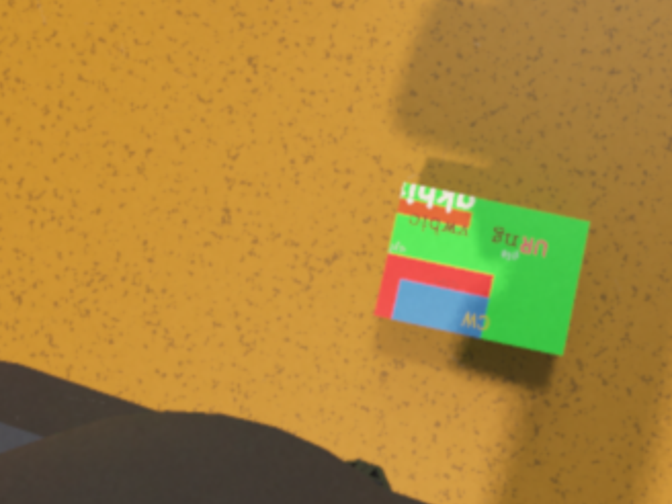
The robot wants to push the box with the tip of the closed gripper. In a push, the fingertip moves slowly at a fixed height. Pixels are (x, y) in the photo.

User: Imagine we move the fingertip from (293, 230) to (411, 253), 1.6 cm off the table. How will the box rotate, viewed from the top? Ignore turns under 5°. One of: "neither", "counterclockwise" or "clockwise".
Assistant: neither
